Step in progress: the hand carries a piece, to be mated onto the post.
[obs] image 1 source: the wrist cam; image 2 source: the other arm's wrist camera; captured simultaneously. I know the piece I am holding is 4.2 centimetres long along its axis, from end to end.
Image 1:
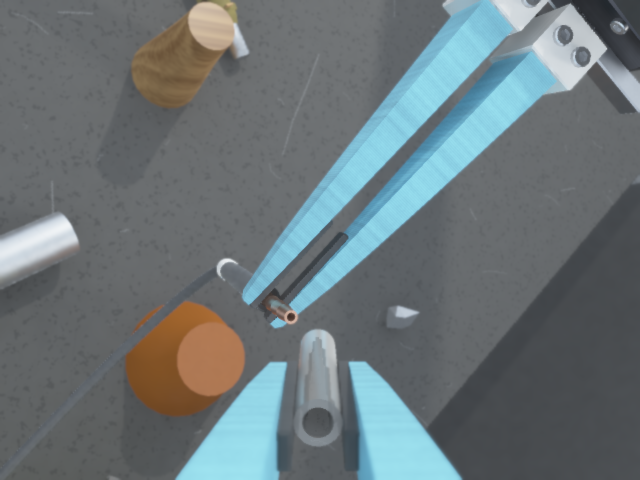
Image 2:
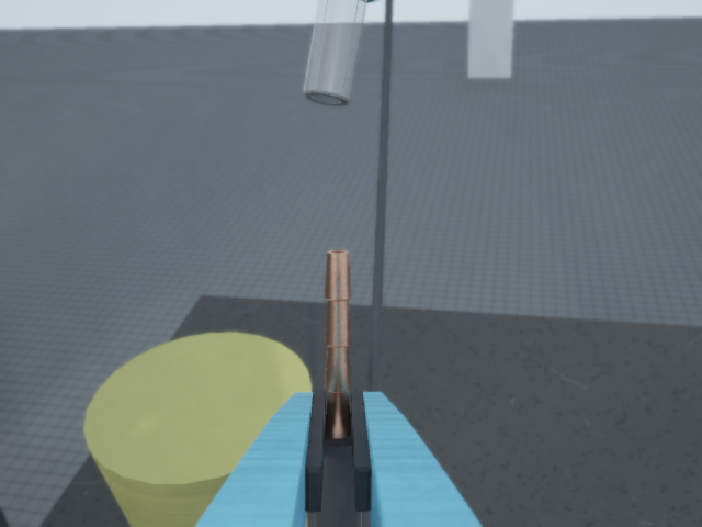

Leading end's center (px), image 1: (317, 345)
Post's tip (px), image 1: (291, 317)
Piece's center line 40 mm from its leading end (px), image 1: (317, 417)
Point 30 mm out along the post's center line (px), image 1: (325, 343)
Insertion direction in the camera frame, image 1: [-0.28, -0.06, 0.96]
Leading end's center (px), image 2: (326, 99)
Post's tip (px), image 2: (338, 251)
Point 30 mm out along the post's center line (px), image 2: (337, 48)
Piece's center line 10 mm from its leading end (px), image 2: (337, 34)
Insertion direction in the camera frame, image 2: [0.00, 0.98, 0.18]
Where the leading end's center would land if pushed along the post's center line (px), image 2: (326, 250)
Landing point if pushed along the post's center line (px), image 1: (292, 325)
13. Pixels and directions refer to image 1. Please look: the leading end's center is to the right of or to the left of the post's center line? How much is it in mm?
Right, 0.3 mm
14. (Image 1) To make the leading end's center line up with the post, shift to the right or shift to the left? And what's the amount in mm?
Left, 0.3 mm
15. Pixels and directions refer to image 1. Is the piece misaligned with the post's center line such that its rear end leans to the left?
Yes
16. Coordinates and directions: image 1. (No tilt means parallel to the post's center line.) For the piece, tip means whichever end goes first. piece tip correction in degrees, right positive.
-15.4
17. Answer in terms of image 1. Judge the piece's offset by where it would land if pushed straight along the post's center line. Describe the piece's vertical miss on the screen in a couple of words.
Too far down
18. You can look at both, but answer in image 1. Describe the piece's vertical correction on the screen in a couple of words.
Move it up
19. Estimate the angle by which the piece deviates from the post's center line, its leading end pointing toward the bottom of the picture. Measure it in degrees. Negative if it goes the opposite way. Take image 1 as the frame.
-2.6
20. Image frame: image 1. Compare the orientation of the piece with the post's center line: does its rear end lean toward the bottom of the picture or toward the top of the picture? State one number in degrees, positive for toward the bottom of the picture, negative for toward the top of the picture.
2.6
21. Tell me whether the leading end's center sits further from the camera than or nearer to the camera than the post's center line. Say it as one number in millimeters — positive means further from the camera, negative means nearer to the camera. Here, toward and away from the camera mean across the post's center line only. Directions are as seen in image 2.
1.3
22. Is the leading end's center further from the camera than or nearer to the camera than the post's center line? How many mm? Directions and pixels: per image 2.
Further, 1.3 mm
